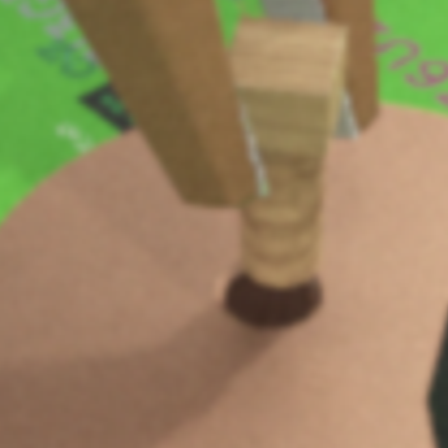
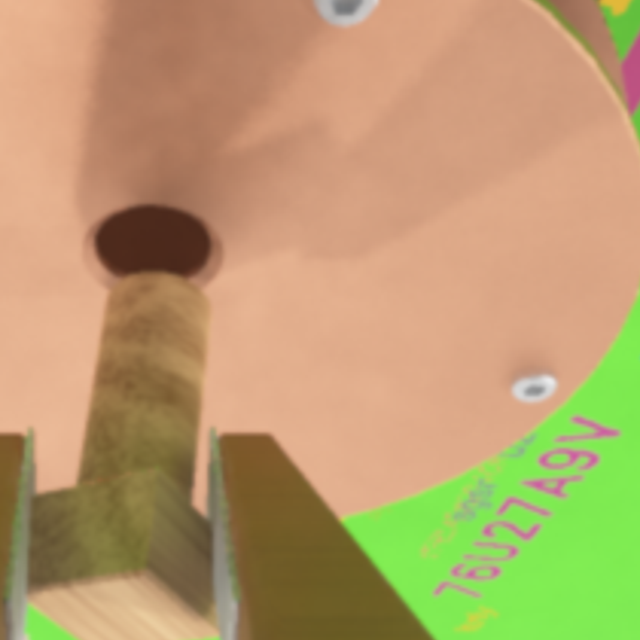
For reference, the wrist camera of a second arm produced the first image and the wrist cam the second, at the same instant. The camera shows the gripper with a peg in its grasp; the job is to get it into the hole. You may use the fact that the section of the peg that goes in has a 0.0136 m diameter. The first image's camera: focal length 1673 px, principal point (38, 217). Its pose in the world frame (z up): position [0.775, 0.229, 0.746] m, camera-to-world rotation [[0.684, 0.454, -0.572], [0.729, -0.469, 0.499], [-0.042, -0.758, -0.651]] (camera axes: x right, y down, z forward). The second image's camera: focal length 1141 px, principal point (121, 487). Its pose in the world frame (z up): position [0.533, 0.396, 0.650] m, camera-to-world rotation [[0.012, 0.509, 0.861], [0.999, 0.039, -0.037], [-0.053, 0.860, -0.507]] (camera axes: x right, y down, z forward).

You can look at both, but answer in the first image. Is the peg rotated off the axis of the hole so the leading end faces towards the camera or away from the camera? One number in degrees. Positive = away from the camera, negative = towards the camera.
+3.1
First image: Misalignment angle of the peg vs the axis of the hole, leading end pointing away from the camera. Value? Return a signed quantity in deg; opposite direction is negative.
+3.1
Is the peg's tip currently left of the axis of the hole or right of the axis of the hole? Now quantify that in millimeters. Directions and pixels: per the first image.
right, 2 mm
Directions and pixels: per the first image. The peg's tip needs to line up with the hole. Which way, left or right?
left
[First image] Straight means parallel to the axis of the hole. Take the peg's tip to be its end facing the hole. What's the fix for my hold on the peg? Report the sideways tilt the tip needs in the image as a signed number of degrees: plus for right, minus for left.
-2.3°
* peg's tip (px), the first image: (280, 256)
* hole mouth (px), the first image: (269, 291)
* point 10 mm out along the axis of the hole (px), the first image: (272, 247)
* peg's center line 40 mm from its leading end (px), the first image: (283, 67)
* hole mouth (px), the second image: (152, 255)
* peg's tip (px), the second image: (158, 308)
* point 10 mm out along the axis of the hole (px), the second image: (149, 315)
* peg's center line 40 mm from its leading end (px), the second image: (120, 593)
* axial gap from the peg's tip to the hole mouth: 8 mm
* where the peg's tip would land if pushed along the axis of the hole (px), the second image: (160, 261)
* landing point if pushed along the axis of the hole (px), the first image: (278, 291)
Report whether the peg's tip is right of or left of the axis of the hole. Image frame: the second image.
right
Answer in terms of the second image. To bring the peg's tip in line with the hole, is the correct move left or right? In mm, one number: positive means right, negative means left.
-1
